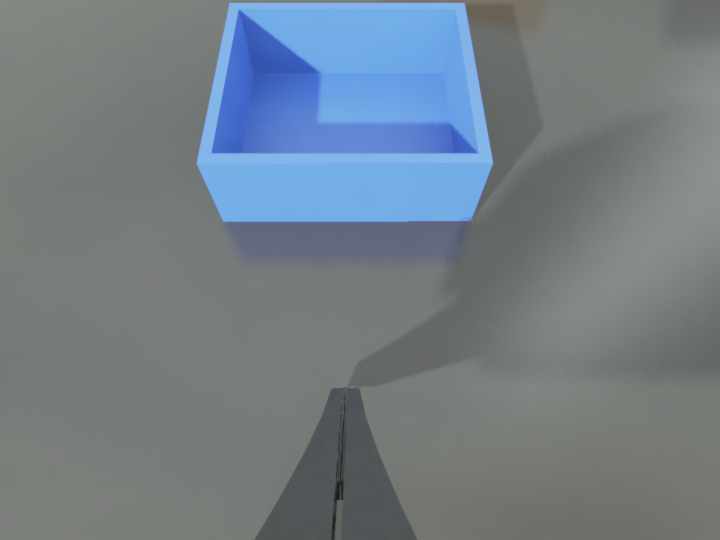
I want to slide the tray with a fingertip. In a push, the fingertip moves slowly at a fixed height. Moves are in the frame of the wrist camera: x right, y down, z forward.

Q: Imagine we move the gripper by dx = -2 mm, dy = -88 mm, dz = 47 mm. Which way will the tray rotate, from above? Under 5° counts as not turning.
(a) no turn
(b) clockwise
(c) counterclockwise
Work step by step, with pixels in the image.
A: The push goes from [345, 393] to [344, 145].
In the image, it goes mostly up.
The center of mass is at [347, 118]. Projected to the push's height, it's at [347, 130].
The push's line passes through the center of mass.
Pushing up, through the center of mass, slides it with almost no turn.
Answer: a

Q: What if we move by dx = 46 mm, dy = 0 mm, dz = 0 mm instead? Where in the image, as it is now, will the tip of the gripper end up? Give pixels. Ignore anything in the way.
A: [495, 393]
